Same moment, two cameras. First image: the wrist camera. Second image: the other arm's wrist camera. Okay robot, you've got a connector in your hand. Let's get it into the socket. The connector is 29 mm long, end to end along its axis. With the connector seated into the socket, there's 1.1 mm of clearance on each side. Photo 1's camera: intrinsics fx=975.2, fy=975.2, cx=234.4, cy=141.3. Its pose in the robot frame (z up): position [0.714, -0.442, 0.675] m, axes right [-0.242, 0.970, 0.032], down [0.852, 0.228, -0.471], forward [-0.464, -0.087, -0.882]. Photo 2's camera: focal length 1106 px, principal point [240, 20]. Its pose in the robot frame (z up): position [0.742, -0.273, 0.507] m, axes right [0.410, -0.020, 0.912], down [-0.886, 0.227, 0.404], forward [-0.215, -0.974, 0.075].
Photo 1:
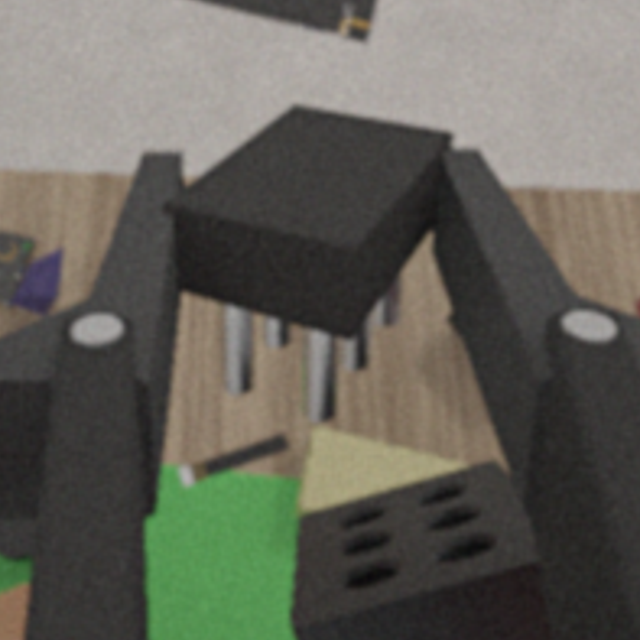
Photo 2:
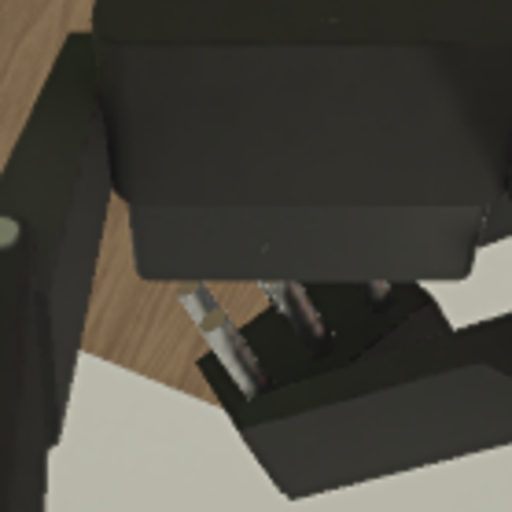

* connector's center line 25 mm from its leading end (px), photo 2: [331, 364]
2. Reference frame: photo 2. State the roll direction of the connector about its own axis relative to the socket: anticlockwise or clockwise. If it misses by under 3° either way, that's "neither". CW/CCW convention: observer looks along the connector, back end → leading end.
clockwise
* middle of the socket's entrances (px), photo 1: [408, 530]
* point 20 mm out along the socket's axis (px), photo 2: [294, 263]
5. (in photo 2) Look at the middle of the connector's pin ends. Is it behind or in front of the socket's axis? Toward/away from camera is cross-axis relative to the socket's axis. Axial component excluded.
behind
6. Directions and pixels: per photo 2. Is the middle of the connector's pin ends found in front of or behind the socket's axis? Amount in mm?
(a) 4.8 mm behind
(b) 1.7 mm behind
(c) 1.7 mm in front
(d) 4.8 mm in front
a
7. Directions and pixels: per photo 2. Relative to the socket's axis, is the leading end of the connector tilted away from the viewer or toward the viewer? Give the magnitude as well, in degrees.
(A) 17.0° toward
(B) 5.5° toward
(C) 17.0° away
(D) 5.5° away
C
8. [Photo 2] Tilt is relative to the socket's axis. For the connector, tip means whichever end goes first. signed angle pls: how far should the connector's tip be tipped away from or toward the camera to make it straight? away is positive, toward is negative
-17.0°
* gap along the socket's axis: 25.8 mm
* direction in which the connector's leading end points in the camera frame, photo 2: [-0.47, -0.80, -0.37]
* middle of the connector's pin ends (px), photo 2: [261, 257]
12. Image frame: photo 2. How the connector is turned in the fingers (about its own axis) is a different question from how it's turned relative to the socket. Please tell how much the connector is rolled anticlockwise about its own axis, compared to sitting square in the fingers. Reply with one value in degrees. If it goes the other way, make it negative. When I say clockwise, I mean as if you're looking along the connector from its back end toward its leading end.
-27.9
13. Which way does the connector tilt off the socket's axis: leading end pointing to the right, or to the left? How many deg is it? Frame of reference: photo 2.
left, 29.3°
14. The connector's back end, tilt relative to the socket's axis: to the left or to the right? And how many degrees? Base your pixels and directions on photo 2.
right, 29.3°
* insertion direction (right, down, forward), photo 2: [0.00, -0.72, -0.69]
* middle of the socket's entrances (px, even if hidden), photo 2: [299, 182]
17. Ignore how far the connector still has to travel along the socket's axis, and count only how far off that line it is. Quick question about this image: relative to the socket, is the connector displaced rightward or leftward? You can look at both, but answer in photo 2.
It's displaced leftward.
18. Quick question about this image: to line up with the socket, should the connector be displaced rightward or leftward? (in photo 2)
It should be displaced rightward.
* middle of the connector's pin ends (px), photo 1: [315, 349]
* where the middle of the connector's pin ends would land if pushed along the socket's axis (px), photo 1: [370, 529]
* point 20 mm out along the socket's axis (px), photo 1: [363, 385]
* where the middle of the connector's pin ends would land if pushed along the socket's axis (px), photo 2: [264, 153]
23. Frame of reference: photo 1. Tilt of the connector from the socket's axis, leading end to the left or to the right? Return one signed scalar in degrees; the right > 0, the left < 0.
-15.6
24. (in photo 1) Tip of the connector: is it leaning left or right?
Left.
